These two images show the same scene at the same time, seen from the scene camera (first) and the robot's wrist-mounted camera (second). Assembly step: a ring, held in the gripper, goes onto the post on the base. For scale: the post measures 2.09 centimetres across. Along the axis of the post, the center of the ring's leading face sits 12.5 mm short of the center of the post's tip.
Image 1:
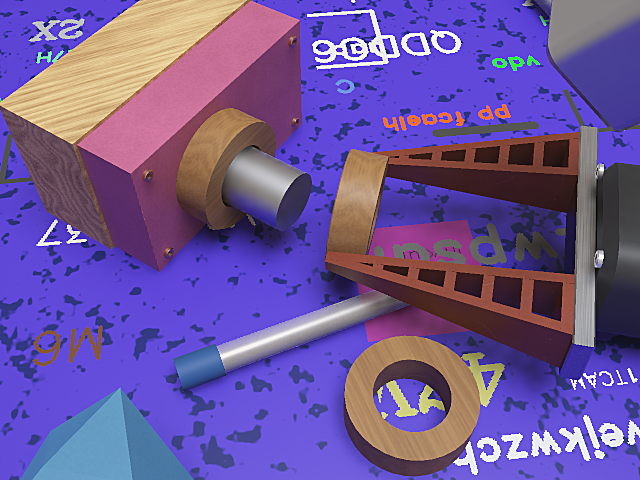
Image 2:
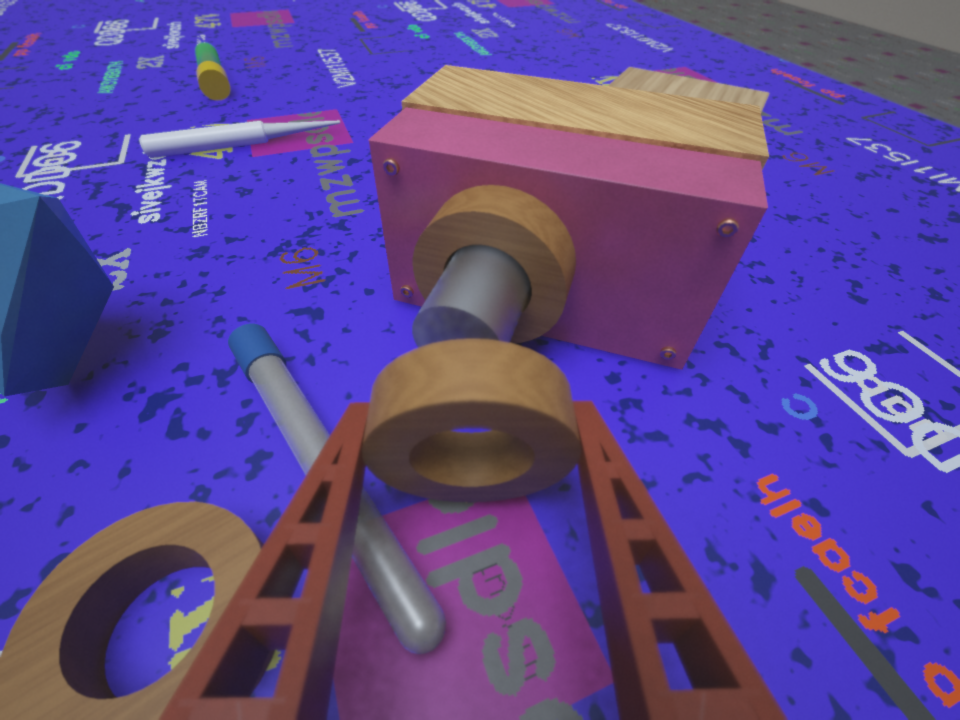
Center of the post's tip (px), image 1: (294, 202)
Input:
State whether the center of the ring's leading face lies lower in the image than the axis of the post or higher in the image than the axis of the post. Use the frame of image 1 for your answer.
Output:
Higher
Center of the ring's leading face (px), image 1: (339, 207)
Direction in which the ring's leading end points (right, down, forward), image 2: [-0.02, -0.78, 0.63]
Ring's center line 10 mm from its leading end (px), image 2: (471, 448)
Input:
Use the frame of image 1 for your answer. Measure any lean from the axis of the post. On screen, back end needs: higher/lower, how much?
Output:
Lower, 14°
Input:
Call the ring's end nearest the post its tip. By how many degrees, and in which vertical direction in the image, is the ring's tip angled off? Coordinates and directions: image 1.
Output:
14° down
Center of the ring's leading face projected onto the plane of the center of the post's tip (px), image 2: (490, 359)
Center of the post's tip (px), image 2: (456, 344)
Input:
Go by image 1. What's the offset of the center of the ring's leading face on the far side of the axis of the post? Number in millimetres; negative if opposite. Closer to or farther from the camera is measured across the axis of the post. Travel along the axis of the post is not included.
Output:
6.2
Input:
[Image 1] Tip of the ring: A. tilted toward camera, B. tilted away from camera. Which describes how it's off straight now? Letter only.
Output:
A
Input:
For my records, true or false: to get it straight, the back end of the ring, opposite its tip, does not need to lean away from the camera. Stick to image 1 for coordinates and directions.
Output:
True
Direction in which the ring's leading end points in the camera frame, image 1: [-0.97, -0.22, 0.10]
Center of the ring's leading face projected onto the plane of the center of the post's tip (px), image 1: (307, 191)
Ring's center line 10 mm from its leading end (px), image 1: (368, 213)
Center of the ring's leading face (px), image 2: (471, 403)
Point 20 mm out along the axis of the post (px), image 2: (419, 416)
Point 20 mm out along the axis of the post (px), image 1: (346, 228)
